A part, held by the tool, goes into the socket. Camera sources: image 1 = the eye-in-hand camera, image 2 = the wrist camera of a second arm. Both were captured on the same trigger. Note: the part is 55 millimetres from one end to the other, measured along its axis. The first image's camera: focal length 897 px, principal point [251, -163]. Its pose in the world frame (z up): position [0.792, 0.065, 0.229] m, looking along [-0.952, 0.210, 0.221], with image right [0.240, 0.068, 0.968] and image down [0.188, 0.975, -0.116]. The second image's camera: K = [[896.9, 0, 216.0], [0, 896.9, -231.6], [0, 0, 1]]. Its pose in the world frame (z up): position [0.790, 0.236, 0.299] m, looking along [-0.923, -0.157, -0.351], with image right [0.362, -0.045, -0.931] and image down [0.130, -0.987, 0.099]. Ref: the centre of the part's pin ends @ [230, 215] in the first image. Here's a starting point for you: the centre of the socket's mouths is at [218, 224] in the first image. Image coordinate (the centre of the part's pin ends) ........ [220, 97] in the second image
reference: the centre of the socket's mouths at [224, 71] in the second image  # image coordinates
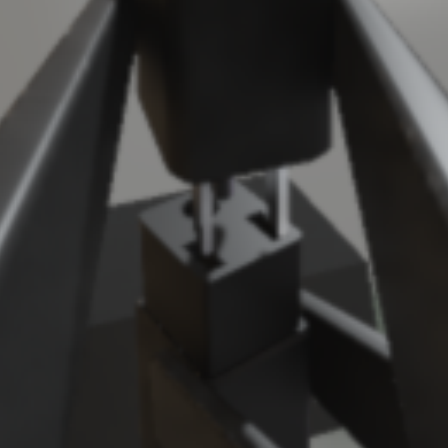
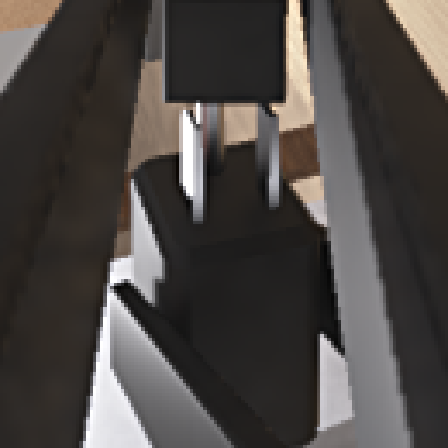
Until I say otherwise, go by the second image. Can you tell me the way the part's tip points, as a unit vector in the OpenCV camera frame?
[0.00, -0.99, -0.11]
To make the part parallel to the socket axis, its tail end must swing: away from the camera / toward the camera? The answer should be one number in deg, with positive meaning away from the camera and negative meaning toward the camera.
2
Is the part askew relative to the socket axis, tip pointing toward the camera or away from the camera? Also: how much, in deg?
2° away
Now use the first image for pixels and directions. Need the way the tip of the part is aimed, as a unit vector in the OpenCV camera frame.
[0.01, 0.97, 0.23]
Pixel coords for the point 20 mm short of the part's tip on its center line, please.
[229, 107]
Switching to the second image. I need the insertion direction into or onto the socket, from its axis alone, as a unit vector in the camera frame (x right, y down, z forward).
[0.01, -0.99, -0.14]
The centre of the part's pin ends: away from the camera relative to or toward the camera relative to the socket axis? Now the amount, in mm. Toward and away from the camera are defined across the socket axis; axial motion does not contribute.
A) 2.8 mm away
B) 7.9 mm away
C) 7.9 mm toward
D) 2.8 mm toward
D
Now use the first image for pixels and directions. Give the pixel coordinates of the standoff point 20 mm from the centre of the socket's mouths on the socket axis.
[216, 117]
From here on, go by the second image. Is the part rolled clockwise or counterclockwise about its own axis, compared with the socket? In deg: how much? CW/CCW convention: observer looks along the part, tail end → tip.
18° clockwise
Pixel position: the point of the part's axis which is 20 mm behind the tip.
[221, 210]
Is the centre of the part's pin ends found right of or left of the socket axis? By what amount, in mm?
0.6 mm left
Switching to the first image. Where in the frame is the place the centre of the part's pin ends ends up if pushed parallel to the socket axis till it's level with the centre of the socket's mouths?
[231, 231]
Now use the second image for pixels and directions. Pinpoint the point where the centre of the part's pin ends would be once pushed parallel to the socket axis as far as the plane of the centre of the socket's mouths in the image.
[221, 79]
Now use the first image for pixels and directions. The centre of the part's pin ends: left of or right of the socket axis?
right
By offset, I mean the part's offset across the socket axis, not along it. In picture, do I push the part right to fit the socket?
No
